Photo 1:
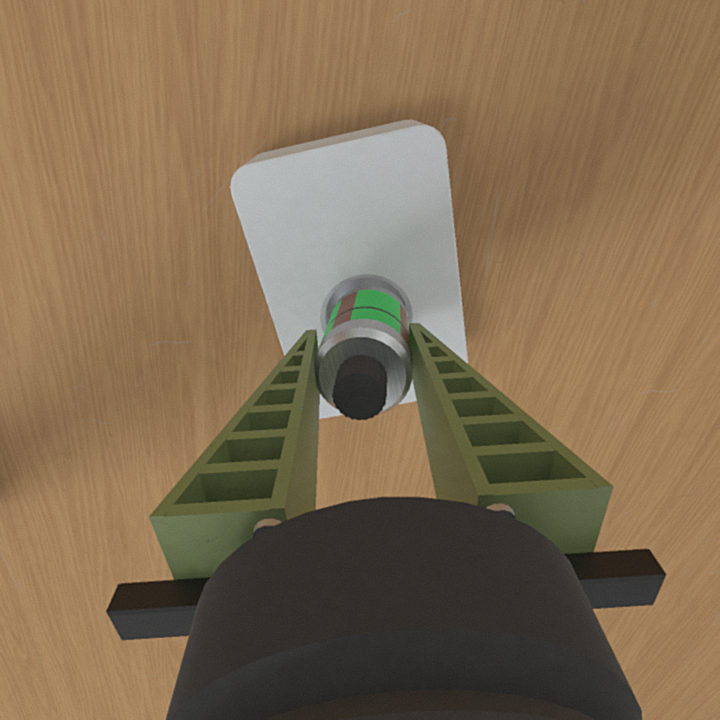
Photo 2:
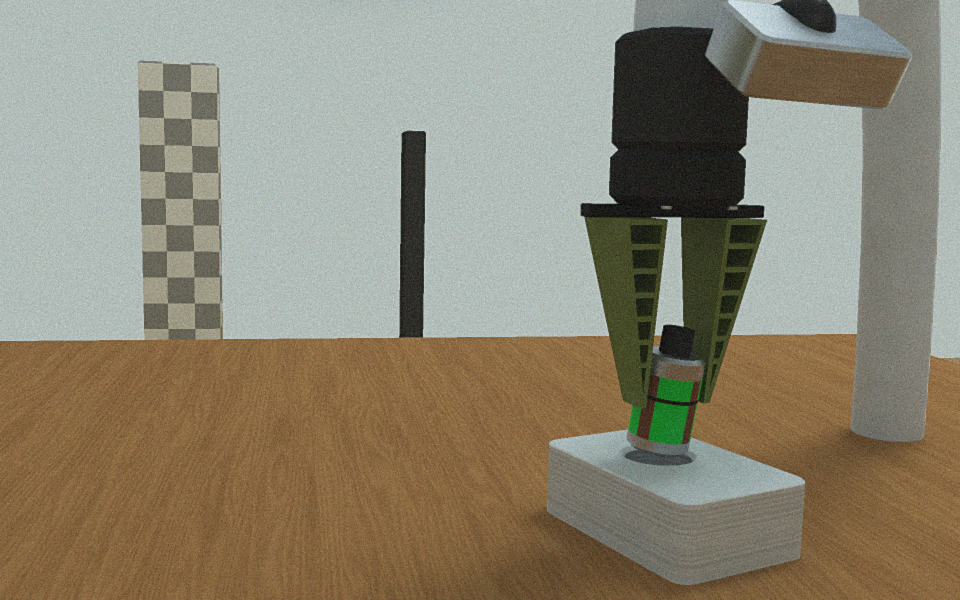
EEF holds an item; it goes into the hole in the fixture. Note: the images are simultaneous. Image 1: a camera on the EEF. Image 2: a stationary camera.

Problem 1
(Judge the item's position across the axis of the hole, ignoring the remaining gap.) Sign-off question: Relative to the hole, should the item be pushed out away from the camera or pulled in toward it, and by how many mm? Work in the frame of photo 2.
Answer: Out away from the camera, 0.7 mm
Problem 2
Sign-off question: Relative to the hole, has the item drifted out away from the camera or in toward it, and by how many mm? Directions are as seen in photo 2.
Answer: In toward the camera, 0.7 mm
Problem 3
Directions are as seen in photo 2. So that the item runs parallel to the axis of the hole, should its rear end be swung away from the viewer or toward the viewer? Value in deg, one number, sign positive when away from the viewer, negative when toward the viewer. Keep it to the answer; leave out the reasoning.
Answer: 1.4
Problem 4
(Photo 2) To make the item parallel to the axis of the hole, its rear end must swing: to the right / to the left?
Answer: left
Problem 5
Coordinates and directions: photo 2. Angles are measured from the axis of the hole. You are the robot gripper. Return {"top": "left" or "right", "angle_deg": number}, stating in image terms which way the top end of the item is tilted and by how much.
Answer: {"top": "right", "angle_deg": 7.6}
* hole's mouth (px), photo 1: x=366, y=318
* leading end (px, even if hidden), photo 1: x=370, y=321
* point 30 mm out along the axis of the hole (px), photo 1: x=370, y=355
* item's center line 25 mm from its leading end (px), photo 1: x=366, y=347
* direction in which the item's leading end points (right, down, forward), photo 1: [0.07, -0.42, 0.90]
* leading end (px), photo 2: x=656, y=447
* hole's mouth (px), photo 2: x=658, y=454
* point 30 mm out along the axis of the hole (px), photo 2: x=661, y=393
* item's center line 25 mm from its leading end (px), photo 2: x=665, y=397
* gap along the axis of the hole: 3.5 mm
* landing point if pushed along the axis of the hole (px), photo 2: x=656, y=454
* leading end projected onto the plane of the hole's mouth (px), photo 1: x=369, y=318
